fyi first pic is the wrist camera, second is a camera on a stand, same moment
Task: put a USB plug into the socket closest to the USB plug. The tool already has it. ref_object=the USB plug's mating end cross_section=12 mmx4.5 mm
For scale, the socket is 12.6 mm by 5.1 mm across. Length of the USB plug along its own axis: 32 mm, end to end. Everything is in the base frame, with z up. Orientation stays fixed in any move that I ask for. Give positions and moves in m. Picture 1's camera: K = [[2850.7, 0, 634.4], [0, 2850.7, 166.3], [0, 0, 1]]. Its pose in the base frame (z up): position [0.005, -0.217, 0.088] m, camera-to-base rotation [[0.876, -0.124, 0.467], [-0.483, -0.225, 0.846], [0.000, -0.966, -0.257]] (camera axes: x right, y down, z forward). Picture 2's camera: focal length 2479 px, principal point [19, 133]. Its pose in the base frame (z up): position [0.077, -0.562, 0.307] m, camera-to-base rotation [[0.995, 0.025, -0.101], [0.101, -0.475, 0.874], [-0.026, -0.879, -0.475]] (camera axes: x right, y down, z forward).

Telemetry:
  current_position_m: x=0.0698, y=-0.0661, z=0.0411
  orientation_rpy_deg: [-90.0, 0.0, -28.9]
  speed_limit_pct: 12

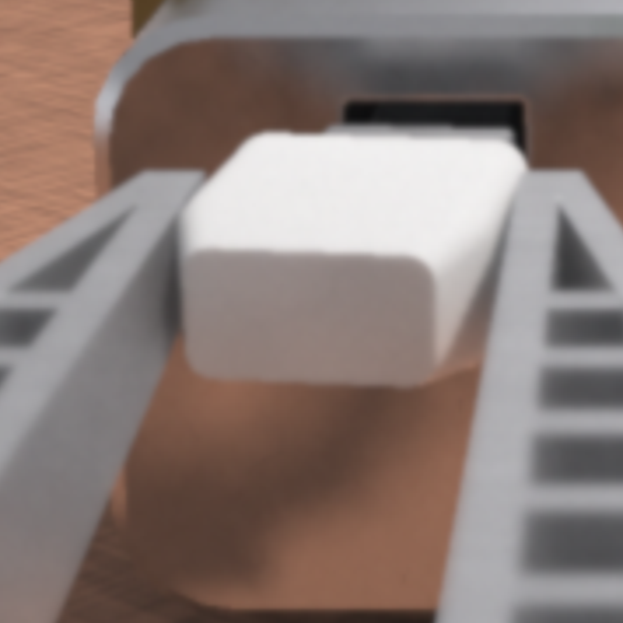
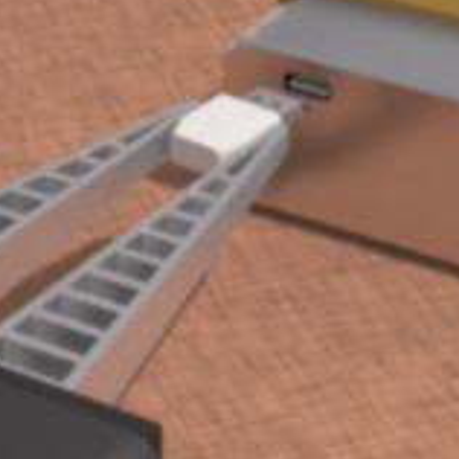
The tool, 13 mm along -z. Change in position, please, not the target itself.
x=0.0000, y=0.0000, z=-0.0130
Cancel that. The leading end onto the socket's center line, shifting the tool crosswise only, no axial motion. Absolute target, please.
x=0.0698, y=-0.0661, z=0.0396
